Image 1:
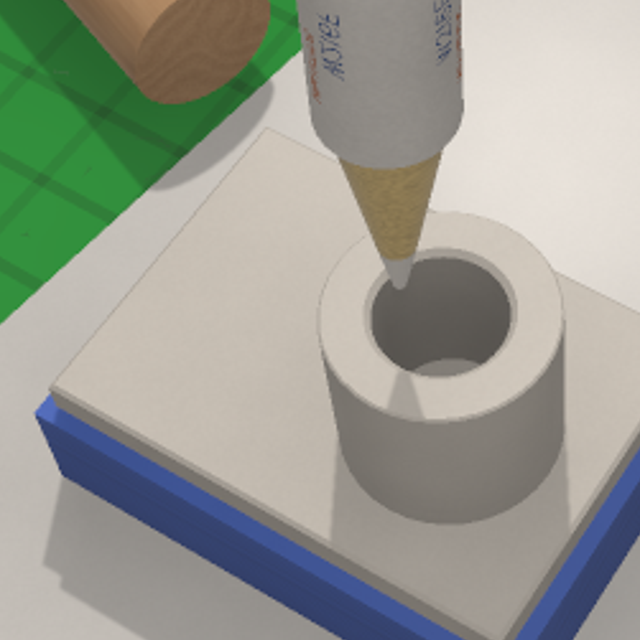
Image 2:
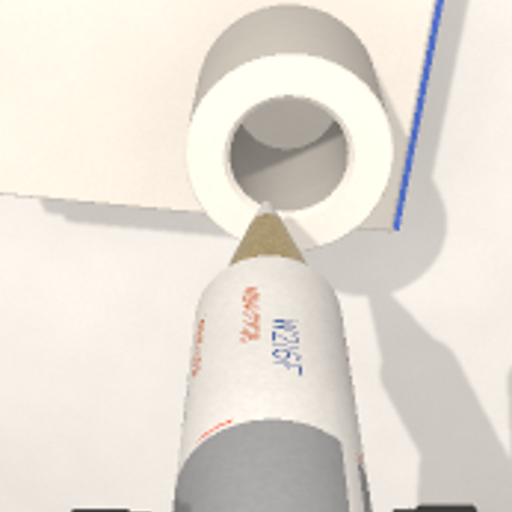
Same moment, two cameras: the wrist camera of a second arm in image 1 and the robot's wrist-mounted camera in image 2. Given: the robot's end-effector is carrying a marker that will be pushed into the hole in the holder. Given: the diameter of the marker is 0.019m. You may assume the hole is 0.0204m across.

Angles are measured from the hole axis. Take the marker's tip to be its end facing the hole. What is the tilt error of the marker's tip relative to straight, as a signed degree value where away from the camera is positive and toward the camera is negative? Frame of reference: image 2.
+2°
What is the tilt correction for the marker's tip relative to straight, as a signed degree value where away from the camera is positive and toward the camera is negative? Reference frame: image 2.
-2°
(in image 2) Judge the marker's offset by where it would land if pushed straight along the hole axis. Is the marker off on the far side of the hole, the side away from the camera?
Yes
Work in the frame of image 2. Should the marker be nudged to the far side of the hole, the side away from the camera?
No
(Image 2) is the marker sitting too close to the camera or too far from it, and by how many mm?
too far from the camera, 3.7 mm
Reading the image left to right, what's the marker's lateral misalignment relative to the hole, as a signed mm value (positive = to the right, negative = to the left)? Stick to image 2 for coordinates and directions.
-3.8 mm
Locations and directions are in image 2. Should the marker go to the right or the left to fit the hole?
It should go to the right.
